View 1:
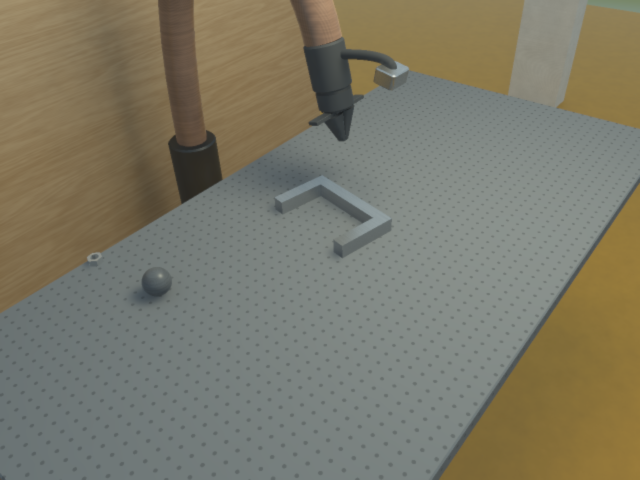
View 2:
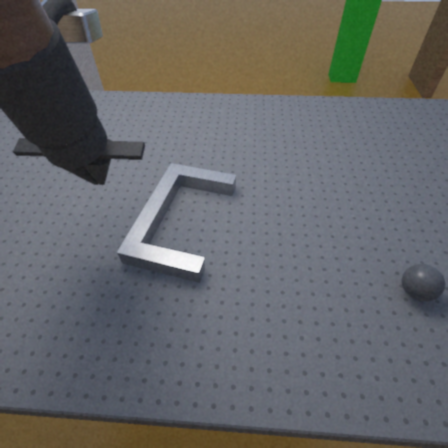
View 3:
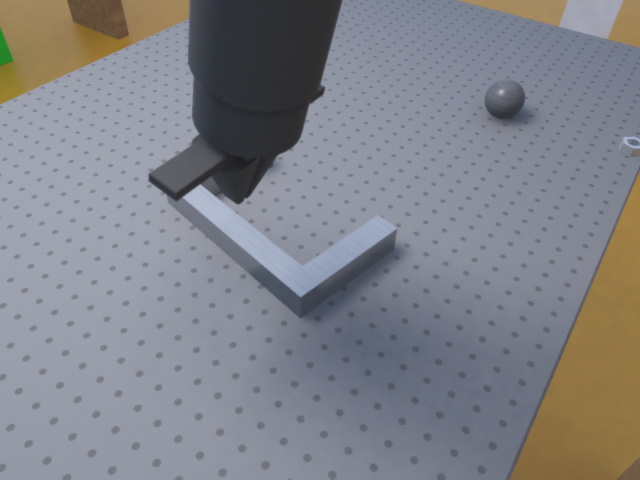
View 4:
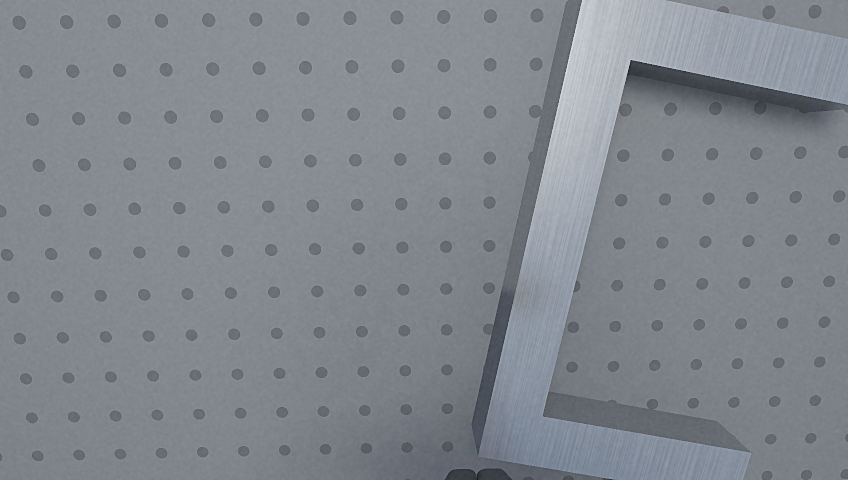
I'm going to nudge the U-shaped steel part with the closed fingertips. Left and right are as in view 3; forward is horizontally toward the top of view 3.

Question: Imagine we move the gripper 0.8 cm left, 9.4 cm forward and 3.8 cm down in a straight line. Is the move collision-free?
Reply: Yes.
